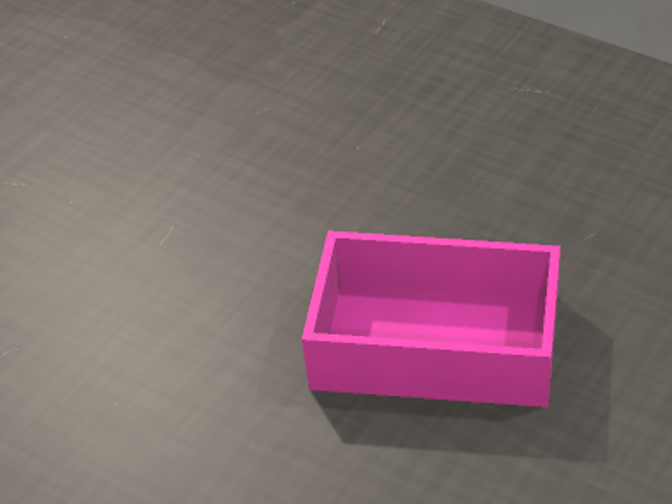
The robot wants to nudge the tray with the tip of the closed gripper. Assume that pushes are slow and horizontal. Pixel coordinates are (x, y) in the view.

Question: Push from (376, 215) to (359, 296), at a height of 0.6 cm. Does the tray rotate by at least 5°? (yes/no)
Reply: yes
